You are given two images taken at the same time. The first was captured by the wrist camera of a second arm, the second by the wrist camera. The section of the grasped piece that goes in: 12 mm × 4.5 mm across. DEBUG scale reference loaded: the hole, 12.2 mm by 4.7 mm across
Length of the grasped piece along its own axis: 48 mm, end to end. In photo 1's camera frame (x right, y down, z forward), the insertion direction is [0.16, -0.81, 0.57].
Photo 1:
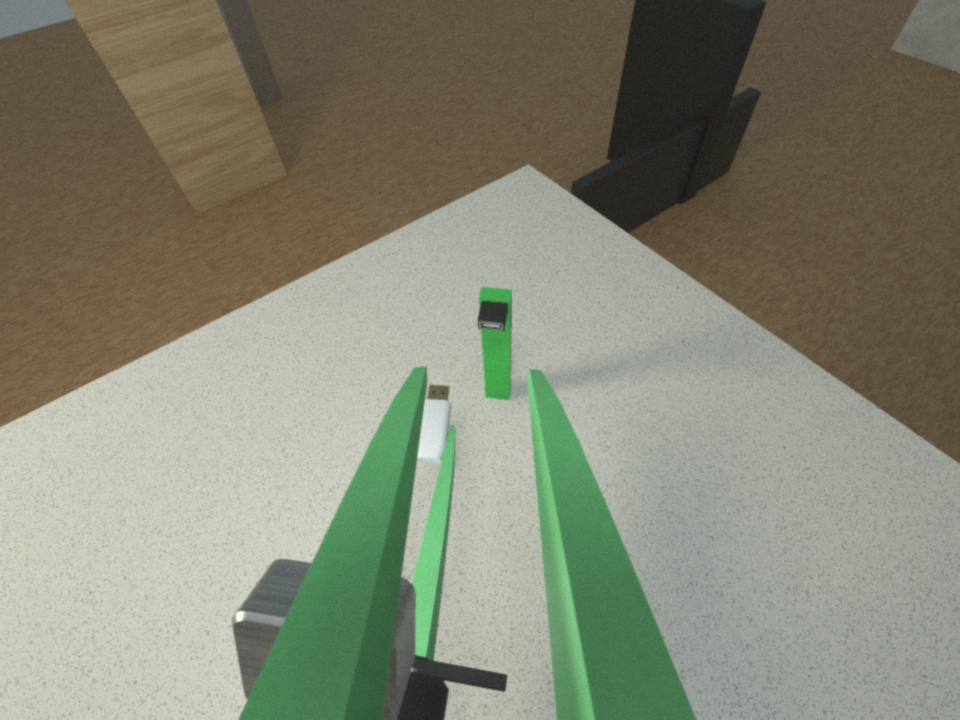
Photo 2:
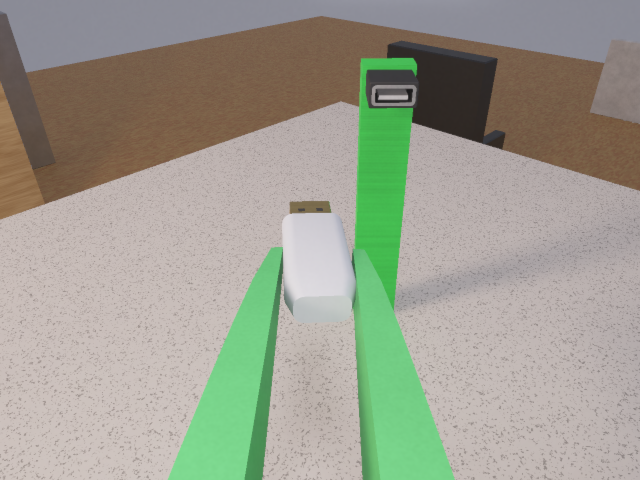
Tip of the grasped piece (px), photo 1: (439, 386)
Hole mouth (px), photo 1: (491, 326)
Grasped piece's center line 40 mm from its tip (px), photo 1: (431, 446)
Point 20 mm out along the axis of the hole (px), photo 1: (485, 353)
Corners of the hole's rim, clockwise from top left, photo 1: (480, 322), (501, 324), (501, 329), (480, 327)
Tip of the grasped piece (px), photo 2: (309, 207)
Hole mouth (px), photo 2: (393, 95)
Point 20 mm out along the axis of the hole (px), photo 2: (401, 116)
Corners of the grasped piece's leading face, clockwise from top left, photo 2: (289, 201), (329, 200), (328, 213), (289, 214)
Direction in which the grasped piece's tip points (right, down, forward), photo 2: [-0.08, -0.52, 0.85]
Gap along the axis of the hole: 0.031 m
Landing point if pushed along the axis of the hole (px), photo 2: (311, 163)
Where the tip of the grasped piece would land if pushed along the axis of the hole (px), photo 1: (449, 346)
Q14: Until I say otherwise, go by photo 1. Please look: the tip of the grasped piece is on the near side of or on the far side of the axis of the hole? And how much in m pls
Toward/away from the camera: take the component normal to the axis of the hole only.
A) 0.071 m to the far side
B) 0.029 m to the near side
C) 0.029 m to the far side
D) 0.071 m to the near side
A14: C
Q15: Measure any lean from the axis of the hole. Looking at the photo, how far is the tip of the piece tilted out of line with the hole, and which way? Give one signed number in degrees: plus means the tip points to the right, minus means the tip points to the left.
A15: -4.6°
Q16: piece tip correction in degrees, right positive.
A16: 4.6
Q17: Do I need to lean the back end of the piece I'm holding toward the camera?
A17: No.
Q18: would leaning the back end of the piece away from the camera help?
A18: yes
